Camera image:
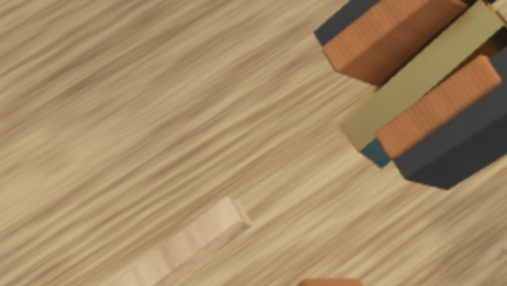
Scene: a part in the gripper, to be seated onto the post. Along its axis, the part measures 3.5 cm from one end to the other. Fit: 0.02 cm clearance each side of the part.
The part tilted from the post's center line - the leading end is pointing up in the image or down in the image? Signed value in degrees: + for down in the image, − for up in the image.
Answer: 4.6
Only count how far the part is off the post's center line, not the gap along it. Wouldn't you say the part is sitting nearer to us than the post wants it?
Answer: No
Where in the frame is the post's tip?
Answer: [239, 211]
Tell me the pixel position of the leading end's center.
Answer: [360, 144]
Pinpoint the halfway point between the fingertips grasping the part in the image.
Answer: [380, 111]
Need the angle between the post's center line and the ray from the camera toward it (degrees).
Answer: 72.1 degrees
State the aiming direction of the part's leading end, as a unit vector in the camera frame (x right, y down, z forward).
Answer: [-0.63, 0.63, 0.45]
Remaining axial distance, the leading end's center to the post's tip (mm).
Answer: 27.5 mm
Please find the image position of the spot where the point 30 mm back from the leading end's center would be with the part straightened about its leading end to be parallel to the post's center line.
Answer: [489, 47]
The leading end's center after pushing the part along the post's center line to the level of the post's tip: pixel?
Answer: [253, 224]
